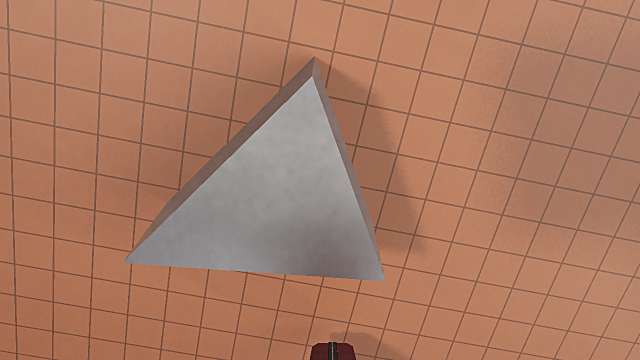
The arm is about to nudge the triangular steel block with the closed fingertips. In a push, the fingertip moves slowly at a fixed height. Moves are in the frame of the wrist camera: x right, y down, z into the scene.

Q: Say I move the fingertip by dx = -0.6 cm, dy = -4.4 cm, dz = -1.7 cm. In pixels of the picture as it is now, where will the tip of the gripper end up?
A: (309, 188)

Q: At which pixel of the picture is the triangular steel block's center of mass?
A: (278, 185)

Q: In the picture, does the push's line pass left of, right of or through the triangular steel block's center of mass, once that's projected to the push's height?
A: Right of it

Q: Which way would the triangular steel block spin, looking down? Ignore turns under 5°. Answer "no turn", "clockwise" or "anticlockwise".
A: anticlockwise

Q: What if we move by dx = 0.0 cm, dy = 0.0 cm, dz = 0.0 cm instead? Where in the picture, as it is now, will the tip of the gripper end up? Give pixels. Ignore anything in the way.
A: (332, 350)

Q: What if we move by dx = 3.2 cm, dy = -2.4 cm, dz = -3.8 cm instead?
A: (502, 293)

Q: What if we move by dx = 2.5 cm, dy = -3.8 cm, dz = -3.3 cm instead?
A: (460, 216)
